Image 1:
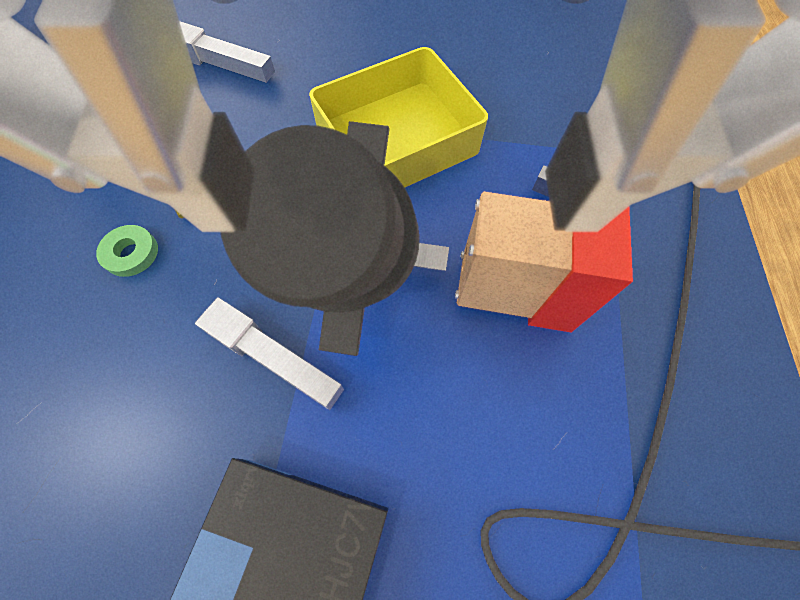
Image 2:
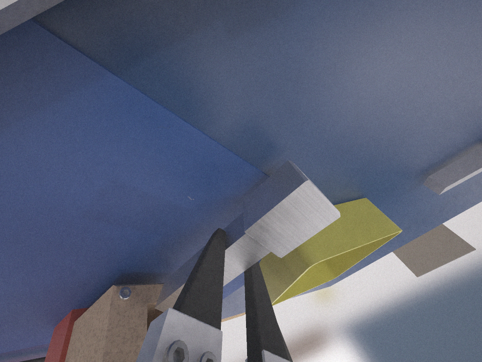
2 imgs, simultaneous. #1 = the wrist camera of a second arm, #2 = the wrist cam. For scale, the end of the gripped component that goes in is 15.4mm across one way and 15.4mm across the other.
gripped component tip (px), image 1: (447, 259)
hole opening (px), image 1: (464, 258)
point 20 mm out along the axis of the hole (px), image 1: (435, 253)
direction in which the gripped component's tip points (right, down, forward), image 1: [0.99, 0.15, -0.07]
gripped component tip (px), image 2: (171, 298)
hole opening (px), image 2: (160, 317)
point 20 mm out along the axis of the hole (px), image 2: (181, 302)
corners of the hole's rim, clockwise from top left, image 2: (147, 303), (171, 300), (174, 331), (146, 338)
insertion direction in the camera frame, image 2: [-0.71, 0.65, 0.29]
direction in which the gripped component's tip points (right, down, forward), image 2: [-0.69, 0.66, 0.30]
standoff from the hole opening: 11.4 mm
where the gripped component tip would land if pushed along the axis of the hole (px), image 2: (160, 307)
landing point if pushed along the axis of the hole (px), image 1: (463, 262)
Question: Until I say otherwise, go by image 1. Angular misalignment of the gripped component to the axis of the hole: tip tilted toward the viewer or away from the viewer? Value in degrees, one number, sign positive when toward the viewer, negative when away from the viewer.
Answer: 0
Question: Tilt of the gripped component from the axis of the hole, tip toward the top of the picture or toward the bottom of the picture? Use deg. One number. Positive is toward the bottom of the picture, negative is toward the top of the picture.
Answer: -1
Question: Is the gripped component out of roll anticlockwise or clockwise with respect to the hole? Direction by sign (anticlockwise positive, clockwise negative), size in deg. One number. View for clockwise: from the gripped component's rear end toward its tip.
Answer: -27
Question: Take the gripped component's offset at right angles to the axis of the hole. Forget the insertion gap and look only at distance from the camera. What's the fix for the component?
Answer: Move it toward the camera.
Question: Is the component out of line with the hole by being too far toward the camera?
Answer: No
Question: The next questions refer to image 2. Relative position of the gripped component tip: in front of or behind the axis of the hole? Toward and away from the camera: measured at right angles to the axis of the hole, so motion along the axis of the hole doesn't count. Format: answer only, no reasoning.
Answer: behind
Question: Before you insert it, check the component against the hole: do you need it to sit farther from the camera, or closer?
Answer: Closer
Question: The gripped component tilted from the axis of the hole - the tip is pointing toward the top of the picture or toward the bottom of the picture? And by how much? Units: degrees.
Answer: 1 degree down
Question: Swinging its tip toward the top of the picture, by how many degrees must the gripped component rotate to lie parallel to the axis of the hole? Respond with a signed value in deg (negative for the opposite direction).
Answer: 1
